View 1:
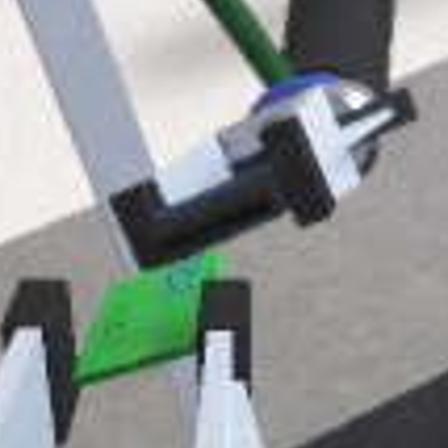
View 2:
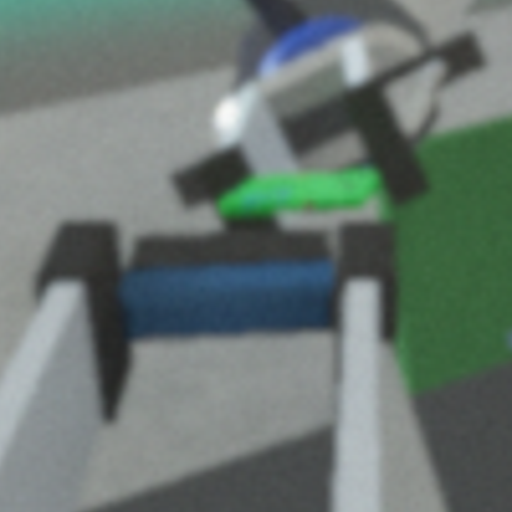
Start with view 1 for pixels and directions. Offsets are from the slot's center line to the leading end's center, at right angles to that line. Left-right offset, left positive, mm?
7.1 mm
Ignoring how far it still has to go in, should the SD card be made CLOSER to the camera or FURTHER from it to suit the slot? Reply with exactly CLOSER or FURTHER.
CLOSER
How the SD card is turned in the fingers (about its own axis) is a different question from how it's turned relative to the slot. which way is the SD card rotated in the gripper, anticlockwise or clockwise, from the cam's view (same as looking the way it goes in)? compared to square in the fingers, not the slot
anticlockwise
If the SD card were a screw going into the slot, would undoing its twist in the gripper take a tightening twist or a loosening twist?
It would take a tightening twist of 23 degrees.
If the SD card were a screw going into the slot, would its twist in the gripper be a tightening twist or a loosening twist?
It would be a loosening twist of 23 degrees.
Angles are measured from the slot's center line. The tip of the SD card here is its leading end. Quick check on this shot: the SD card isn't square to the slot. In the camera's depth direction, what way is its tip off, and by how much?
Toward the camera, 14°
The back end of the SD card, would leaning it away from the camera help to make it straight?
No
